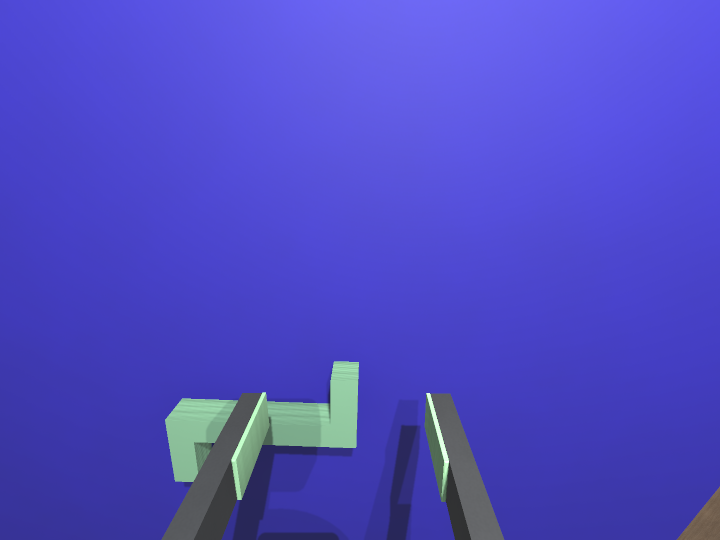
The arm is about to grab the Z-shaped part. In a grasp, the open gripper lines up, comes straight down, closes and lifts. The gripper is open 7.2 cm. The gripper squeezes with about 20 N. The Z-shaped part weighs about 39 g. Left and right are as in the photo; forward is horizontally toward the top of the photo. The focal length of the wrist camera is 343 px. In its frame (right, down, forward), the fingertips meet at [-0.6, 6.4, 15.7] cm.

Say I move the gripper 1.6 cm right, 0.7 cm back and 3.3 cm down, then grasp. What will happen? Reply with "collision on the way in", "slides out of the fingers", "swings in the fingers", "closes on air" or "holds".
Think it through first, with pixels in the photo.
Open fingertips: [313, 380] and [443, 380]
Their height above the table: 1.0 cm
Way in: clear.
The fingers overlap it by 0.9 cm from their tips.
Width at the pads: 1.5 cm
Once gripped, the pads press on it head-on.
Weight: about 39 g
Center of mass: [266, 422], 5.5 cm horizontally from the middle of where it's gripped
The pads can hold that.
Answer: holds

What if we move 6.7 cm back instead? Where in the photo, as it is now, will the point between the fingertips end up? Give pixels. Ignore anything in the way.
[347, 519]

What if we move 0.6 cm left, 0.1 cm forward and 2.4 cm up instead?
[328, 448]
